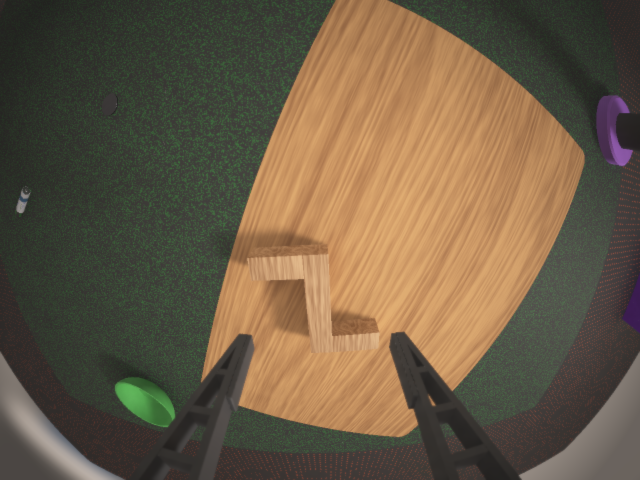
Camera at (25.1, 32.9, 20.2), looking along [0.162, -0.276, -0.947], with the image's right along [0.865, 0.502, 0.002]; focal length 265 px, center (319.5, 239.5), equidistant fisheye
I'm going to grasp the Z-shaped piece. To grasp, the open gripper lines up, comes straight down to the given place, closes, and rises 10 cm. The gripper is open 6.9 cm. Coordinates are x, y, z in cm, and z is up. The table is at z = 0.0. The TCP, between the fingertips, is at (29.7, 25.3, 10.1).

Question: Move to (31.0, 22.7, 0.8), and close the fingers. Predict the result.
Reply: It's held firmly, and lifts cleanly.

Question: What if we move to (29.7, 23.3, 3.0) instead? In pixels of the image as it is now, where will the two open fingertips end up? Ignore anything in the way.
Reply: (263, 298) and (353, 298)

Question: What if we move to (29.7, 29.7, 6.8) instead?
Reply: (298, 249) and (421, 247)
